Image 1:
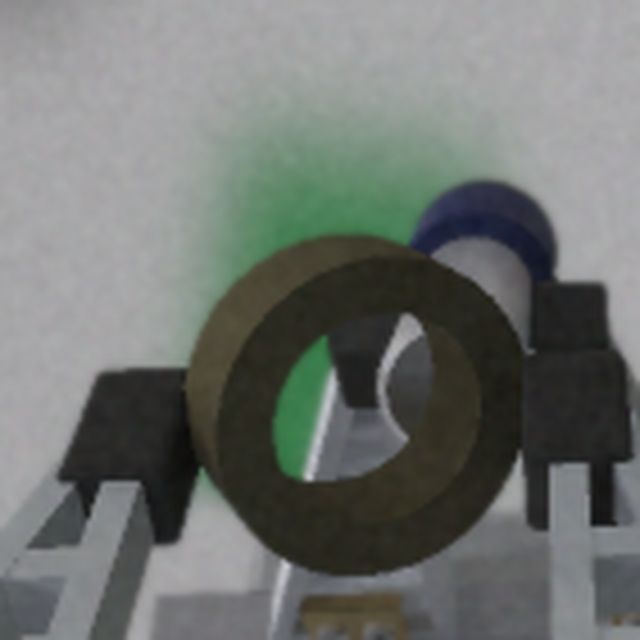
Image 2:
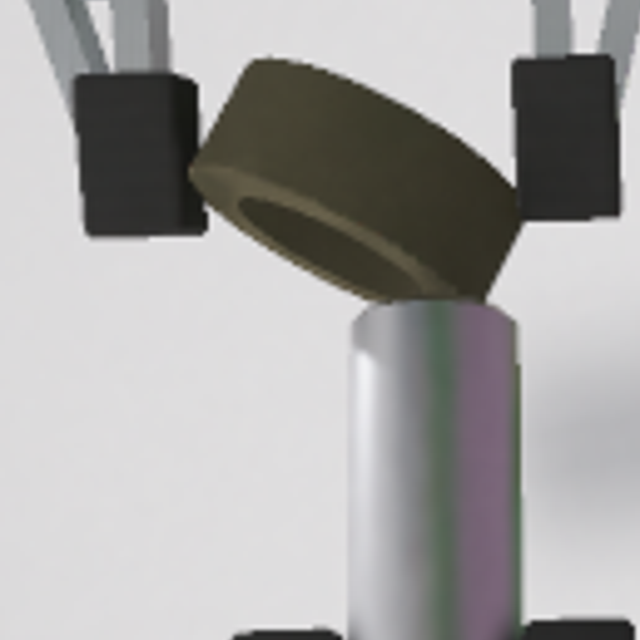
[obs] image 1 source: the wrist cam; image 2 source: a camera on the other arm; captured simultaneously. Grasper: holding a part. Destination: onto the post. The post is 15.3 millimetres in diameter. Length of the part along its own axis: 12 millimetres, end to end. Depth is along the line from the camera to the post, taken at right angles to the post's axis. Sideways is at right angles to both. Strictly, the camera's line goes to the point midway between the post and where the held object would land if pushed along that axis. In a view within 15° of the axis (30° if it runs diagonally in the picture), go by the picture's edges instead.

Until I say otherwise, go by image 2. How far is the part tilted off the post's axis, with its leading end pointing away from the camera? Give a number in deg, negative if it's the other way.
8
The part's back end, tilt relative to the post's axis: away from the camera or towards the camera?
towards
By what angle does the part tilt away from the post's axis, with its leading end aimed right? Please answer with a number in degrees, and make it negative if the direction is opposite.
-26
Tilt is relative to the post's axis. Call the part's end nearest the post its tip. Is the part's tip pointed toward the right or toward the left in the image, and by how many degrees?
Toward the left, 26°
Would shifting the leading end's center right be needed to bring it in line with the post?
yes
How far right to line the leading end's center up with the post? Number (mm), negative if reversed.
9.3
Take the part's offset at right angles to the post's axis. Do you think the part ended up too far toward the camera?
No
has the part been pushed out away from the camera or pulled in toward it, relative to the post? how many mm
pushed out away from the camera, 5.2 mm
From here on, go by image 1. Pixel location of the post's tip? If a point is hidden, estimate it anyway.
(451, 391)
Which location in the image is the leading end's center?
(338, 384)
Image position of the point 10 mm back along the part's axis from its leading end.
(375, 414)
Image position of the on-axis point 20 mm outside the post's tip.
(436, 453)
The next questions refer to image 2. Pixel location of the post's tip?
(434, 319)
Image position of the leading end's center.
(332, 252)
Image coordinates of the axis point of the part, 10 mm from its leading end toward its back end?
(379, 162)
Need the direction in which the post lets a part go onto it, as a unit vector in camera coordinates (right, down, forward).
[0.04, 0.97, -0.25]
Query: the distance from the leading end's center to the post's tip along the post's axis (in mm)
8.4 mm
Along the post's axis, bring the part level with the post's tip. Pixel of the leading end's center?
(331, 336)
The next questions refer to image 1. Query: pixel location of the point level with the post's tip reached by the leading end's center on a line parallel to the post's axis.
(350, 361)
